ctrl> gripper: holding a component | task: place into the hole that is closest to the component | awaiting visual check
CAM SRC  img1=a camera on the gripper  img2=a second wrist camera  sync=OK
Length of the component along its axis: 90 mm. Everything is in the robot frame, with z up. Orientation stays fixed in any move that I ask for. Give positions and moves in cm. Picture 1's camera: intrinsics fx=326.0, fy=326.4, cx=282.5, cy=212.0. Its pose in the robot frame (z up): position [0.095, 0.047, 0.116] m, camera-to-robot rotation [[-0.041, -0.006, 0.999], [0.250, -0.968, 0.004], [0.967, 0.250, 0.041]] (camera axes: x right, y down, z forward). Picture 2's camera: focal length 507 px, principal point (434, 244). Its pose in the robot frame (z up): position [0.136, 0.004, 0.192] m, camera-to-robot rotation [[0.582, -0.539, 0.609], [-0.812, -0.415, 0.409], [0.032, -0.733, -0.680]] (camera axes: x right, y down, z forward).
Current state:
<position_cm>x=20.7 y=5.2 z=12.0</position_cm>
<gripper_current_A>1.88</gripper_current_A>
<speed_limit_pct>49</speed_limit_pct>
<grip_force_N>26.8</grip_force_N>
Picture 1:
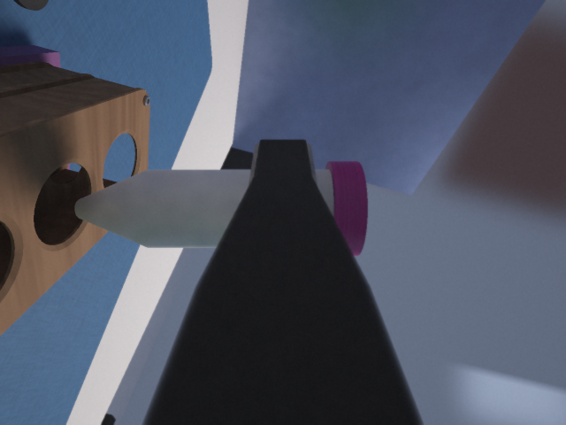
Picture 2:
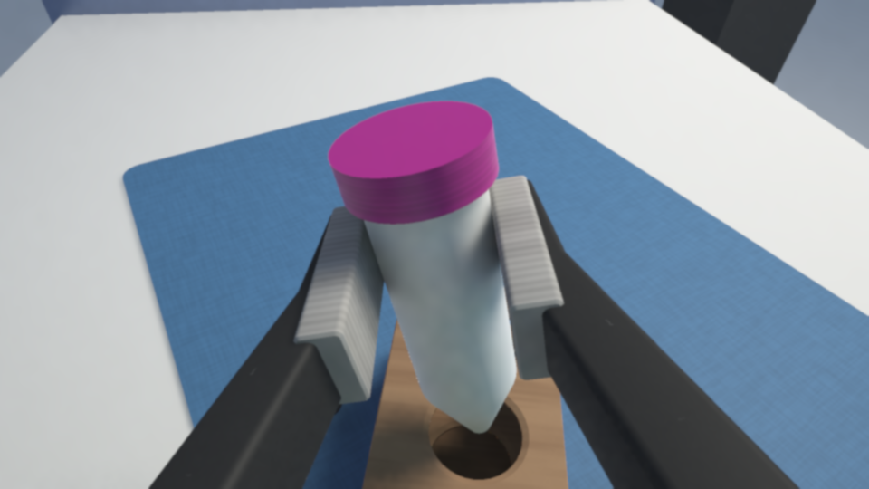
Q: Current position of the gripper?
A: x=20.7 y=5.2 z=12.0
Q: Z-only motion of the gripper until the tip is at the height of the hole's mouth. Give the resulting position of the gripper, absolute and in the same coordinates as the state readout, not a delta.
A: x=20.7 y=5.2 z=11.6
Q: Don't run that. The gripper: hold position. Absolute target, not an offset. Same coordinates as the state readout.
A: x=20.7 y=5.2 z=12.0
